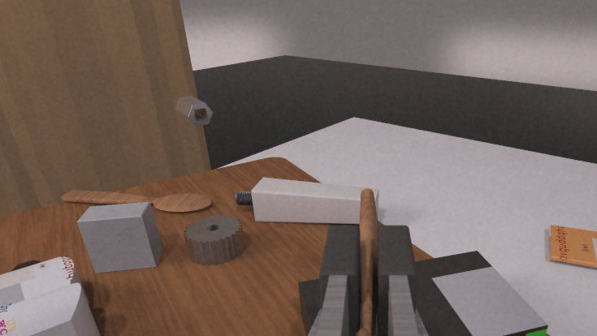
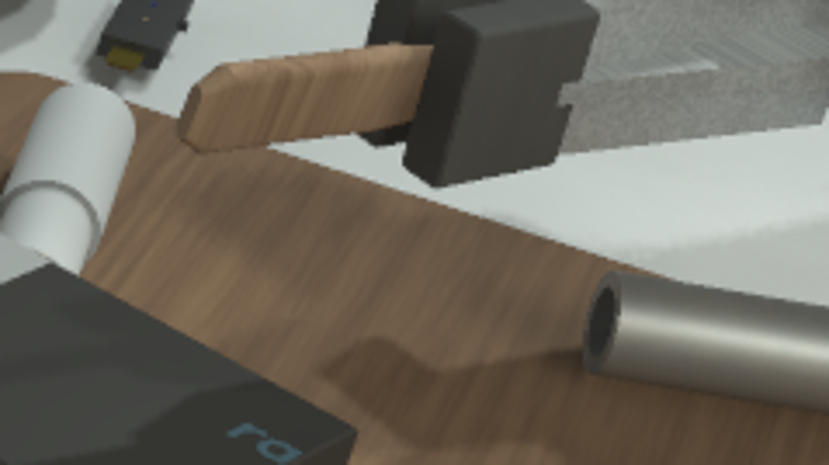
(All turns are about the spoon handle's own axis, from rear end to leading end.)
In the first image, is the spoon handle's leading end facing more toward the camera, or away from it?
Away
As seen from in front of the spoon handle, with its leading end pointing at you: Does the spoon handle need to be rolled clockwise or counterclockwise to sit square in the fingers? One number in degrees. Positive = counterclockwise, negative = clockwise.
8.4
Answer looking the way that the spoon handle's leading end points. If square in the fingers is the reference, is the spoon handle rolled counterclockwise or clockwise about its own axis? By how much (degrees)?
Counterclockwise, 8.4°
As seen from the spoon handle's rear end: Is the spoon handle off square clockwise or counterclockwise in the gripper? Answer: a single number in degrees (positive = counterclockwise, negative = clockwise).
8.4
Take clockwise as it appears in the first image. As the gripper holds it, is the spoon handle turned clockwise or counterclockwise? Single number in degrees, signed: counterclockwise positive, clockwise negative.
8.4
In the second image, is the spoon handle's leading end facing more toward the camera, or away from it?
Toward
